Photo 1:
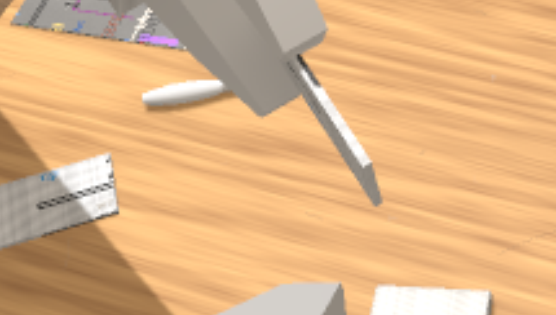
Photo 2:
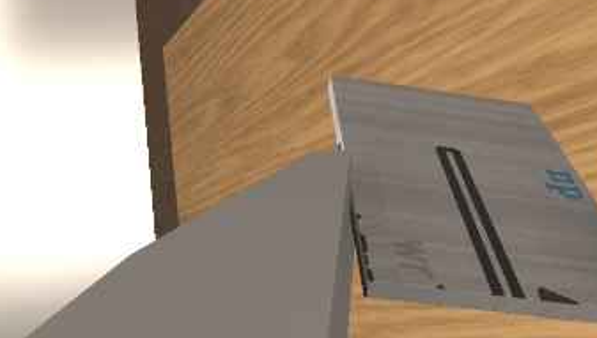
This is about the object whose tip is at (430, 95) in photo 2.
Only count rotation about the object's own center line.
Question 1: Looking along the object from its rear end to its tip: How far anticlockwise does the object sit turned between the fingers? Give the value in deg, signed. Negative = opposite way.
-14
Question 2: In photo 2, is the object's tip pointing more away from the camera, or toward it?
away
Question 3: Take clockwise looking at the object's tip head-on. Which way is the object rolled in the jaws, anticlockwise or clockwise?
anticlockwise
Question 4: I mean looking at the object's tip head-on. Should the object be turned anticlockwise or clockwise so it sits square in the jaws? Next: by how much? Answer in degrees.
14 deg clockwise
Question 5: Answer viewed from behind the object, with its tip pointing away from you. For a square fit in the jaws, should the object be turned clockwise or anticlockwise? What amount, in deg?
14 deg anticlockwise
